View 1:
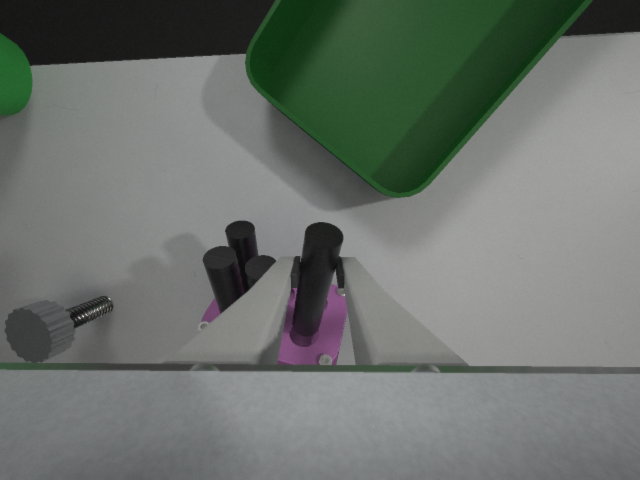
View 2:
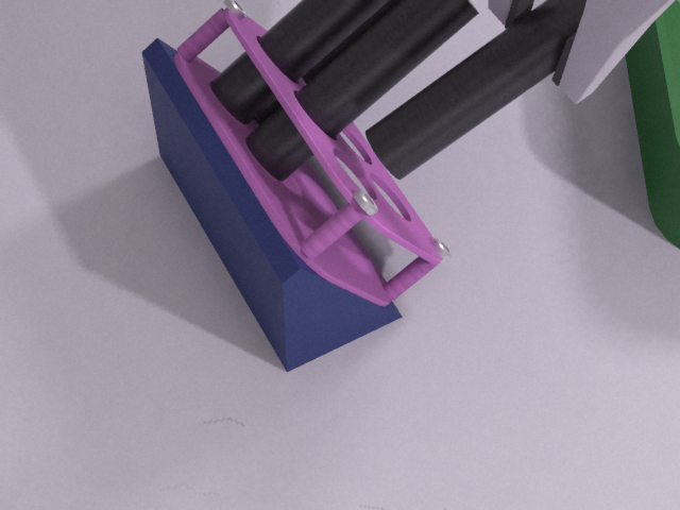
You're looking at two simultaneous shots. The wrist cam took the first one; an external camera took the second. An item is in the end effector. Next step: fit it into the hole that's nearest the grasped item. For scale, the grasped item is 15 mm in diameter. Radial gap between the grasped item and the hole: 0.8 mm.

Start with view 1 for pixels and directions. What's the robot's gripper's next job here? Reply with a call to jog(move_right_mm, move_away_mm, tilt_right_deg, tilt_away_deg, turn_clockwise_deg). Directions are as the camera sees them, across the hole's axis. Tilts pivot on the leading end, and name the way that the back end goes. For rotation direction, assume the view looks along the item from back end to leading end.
jog(-0.8, -0.9, -5, 1, 0)

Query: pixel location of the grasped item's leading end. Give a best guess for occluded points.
[306, 323]

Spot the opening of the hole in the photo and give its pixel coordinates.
[304, 332]

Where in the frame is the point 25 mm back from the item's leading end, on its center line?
[311, 296]

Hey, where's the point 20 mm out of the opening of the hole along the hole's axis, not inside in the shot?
[304, 312]

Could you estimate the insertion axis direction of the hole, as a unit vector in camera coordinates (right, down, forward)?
[-0.05, 0.74, 0.67]

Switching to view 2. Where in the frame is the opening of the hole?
[355, 173]

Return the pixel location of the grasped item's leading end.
[383, 155]

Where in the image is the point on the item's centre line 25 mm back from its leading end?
[465, 96]

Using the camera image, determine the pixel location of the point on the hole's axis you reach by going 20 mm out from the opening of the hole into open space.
[416, 122]

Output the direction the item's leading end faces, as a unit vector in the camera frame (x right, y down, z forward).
[-0.79, 0.55, 0.26]

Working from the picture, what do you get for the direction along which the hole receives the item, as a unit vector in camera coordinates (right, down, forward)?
[-0.75, 0.62, 0.22]

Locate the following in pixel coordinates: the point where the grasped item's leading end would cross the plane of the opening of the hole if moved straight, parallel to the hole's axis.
[358, 176]

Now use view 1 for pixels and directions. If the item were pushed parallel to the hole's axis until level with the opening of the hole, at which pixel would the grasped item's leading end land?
[305, 331]

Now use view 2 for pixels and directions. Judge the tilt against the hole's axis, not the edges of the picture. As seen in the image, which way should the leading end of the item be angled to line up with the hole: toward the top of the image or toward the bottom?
bottom

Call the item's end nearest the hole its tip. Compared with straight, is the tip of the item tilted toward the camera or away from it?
The tip is tilted 2° away from the camera.

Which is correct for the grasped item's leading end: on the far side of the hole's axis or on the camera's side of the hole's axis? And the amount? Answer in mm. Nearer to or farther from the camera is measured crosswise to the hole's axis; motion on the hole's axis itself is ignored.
far side, 1 mm
